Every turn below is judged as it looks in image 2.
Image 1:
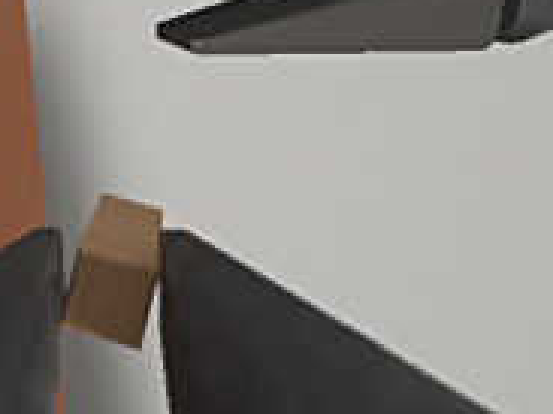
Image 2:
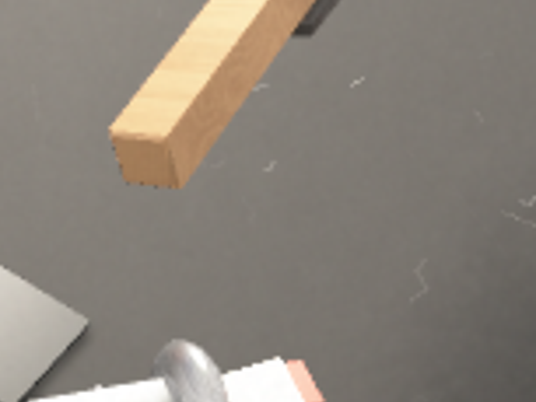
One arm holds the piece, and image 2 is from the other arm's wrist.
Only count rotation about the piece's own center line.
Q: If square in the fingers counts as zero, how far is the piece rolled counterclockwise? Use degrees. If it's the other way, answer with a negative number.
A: 15

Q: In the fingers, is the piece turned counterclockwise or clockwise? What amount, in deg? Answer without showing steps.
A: counterclockwise, 15°
